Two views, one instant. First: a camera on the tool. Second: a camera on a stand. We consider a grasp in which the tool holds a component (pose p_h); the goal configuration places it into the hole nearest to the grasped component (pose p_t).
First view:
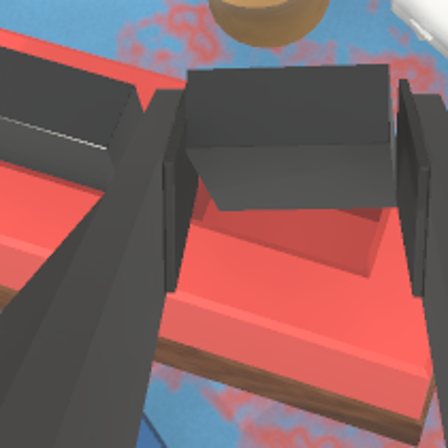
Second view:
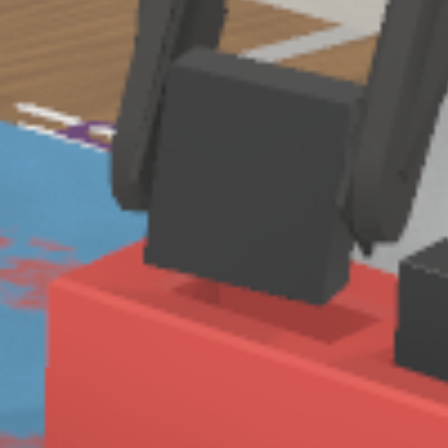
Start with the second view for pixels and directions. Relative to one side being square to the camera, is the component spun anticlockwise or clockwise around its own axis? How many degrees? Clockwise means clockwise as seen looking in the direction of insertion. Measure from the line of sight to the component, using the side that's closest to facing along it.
Clockwise, 17.2 degrees
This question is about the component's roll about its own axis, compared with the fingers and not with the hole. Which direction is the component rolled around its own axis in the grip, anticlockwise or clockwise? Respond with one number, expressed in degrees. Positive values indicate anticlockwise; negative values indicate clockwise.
0.5
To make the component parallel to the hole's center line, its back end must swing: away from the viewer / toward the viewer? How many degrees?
Toward, 3.7 degrees
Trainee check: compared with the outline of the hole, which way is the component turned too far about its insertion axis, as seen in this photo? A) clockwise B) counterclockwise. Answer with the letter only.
B
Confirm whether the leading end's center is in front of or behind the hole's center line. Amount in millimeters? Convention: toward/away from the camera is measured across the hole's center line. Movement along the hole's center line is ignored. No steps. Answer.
In front, 1.3 mm
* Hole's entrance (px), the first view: [285, 200]
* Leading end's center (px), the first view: [307, 174]
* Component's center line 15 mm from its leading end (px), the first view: [295, 135]
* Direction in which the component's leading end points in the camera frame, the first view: [0.09, 0.37, 0.92]
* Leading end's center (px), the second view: [245, 275]
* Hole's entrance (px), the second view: [274, 297]
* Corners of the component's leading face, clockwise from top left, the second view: [142, 264], [169, 243], [347, 286], [322, 307]
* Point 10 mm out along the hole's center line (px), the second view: [277, 219]
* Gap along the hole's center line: 3.3 mm
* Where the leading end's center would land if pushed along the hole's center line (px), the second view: [244, 300]
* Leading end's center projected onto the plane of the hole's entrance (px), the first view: [308, 184]
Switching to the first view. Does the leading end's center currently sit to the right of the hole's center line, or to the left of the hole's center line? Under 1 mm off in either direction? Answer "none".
Right
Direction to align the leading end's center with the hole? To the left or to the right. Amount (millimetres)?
Left, 3.2 mm
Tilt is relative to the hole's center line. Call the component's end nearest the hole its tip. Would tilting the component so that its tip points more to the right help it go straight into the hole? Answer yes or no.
no
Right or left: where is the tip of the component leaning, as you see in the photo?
right
